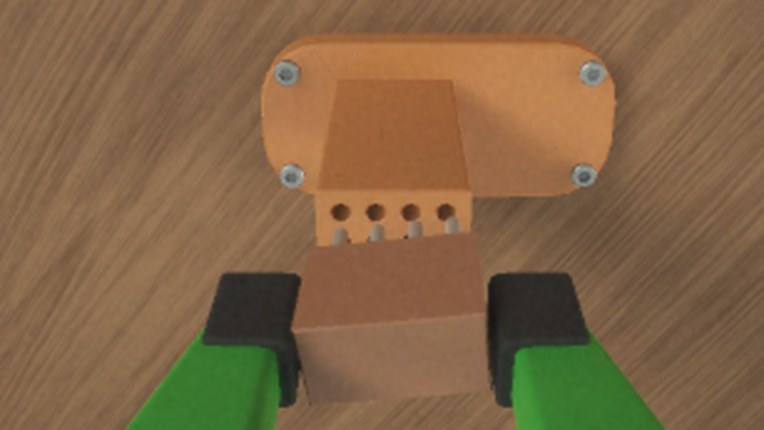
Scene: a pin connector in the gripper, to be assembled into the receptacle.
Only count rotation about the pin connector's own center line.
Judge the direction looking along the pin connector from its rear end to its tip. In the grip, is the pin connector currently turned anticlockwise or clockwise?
anticlockwise
